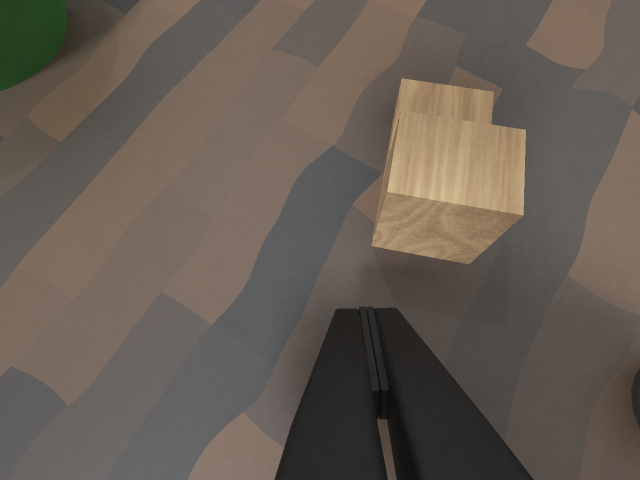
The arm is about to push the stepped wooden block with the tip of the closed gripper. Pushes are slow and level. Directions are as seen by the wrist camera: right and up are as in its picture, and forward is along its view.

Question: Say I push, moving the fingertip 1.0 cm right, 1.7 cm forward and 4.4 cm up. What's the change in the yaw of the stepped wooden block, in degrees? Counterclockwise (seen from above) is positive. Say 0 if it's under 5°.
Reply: -9

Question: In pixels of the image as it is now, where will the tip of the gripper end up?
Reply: [388, 189]
